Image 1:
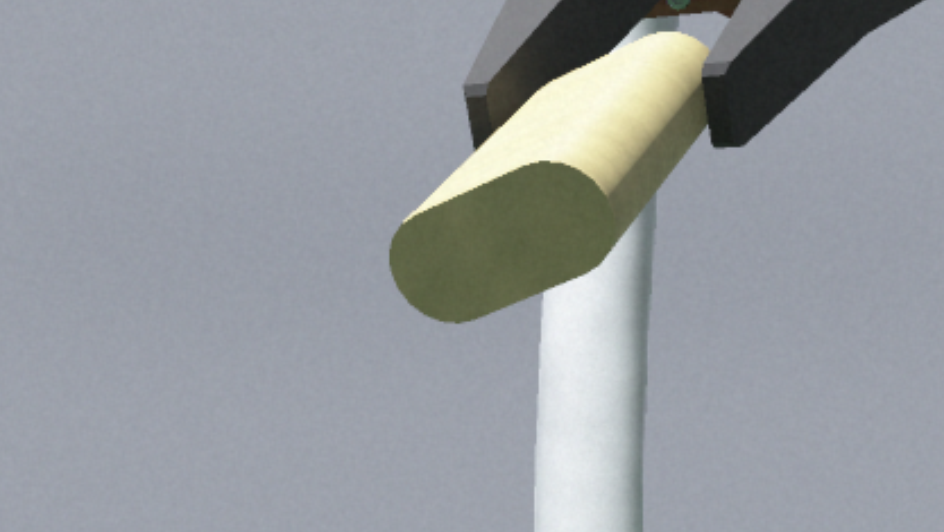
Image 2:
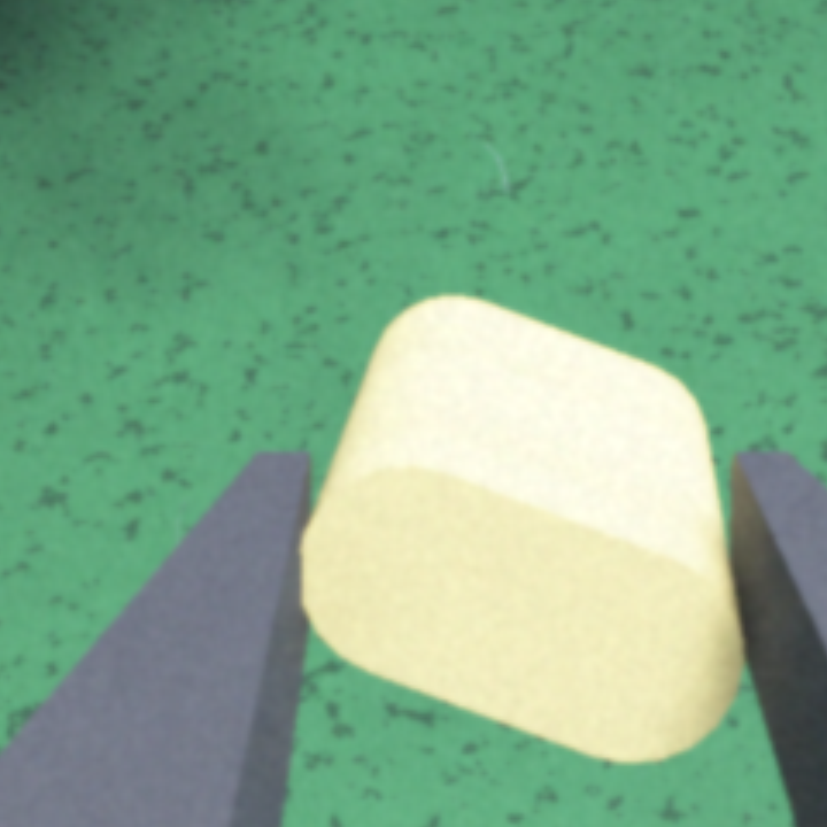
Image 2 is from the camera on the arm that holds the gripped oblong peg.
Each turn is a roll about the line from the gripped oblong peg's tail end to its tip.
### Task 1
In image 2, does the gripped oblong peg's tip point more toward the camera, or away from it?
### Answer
away
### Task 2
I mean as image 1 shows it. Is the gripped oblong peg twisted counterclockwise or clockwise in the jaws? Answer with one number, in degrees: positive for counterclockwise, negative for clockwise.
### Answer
21
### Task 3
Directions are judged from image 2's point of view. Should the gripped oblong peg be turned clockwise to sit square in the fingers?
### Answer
no
